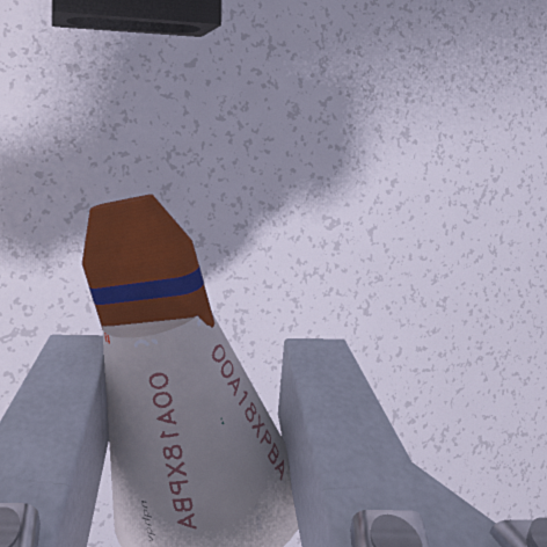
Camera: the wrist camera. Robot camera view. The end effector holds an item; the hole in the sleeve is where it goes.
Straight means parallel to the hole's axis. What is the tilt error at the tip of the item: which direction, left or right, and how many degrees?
Left, 16°
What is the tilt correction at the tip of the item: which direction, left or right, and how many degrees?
Right, 16°
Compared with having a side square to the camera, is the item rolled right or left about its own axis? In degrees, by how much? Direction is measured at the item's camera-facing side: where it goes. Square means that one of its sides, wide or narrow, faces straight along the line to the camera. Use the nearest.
29° left
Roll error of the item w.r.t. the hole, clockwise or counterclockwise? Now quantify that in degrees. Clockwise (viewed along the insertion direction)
34° counterclockwise
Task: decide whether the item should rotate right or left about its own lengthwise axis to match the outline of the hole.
right
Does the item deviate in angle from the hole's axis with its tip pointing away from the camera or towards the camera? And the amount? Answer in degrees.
2° towards
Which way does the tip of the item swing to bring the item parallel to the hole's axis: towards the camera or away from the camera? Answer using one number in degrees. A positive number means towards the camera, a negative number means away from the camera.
-2
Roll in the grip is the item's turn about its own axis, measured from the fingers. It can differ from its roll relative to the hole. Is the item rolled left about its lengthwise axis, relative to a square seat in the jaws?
yes
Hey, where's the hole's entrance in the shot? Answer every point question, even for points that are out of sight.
(135, 25)
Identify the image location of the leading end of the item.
(120, 201)
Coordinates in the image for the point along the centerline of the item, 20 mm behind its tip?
(158, 329)
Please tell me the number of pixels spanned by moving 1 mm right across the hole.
7.4
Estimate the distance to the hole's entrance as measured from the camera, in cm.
7.0 cm
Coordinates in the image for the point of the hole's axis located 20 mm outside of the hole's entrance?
(135, 171)
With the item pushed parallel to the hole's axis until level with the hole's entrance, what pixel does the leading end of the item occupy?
(120, 26)
